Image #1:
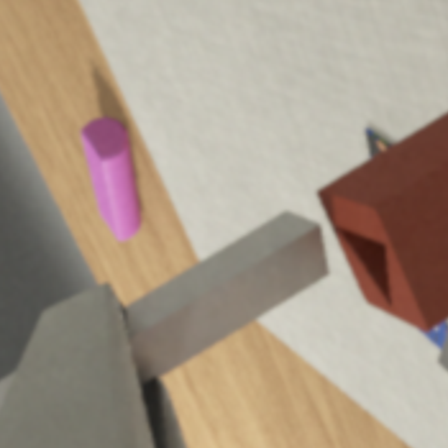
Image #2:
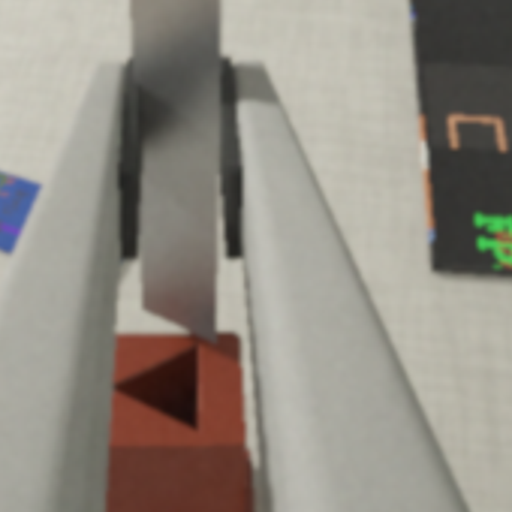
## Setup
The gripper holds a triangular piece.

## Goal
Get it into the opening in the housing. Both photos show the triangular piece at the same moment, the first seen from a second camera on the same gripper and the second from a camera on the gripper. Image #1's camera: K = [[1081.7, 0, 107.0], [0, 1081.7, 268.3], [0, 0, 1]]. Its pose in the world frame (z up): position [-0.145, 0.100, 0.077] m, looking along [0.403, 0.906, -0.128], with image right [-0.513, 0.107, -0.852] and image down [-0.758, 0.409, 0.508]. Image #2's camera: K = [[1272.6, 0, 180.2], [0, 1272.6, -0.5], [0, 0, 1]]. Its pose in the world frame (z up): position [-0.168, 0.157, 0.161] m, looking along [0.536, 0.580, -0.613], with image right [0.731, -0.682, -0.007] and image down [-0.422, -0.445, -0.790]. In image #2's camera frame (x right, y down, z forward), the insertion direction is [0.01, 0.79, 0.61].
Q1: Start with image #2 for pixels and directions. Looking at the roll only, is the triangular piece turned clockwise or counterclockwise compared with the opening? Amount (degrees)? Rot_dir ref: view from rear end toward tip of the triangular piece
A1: 0°

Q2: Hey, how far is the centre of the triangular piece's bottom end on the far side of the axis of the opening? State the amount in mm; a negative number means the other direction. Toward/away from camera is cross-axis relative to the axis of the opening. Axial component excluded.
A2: +9.7

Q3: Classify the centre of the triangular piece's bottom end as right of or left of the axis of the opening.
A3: Right

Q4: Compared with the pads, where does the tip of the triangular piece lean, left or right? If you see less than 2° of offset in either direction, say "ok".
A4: ok

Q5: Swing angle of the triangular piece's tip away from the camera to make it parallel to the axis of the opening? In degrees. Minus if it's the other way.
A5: +1
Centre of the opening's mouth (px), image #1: (370, 259)
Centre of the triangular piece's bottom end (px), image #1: (312, 236)
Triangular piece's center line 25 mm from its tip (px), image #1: (151, 333)
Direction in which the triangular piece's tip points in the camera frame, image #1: [0.85, -0.51, 0.12]
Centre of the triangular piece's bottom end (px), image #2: (190, 309)
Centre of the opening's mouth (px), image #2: (169, 386)
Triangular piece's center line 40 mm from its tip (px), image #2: (189, 63)
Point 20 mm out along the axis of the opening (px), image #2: (167, 277)
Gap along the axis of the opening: 2.2 mm
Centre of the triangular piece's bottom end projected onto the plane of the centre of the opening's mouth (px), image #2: (190, 320)
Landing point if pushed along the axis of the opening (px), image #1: (326, 227)
